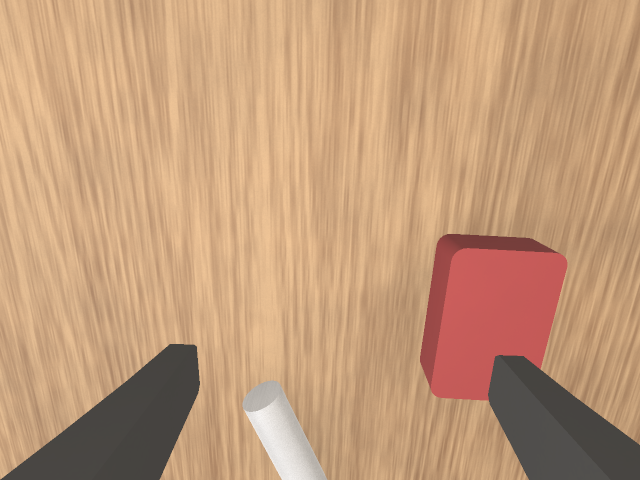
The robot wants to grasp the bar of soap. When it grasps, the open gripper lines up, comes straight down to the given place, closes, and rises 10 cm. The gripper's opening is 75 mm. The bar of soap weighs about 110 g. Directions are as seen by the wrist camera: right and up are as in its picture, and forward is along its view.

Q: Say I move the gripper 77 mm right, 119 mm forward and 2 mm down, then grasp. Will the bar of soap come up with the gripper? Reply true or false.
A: false

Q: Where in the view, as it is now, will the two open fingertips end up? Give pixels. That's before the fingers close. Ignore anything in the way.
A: (398, 298) and (527, 302)

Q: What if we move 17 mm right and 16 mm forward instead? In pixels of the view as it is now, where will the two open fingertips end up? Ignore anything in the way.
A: (272, 347) and (524, 356)

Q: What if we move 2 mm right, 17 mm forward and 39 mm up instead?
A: (223, 217) and (470, 224)
